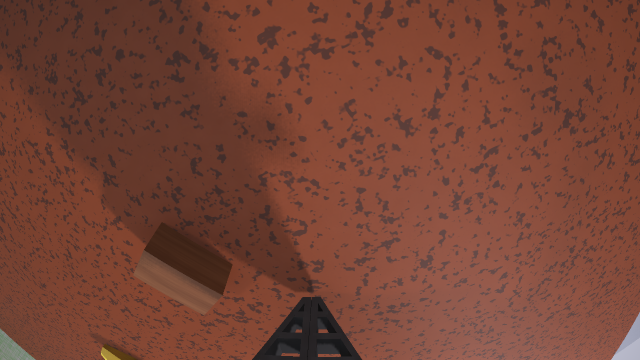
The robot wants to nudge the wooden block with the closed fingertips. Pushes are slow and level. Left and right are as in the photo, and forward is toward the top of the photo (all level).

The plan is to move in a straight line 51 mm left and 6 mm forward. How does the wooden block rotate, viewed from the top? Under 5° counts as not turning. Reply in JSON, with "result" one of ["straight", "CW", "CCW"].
{"result": "CW"}
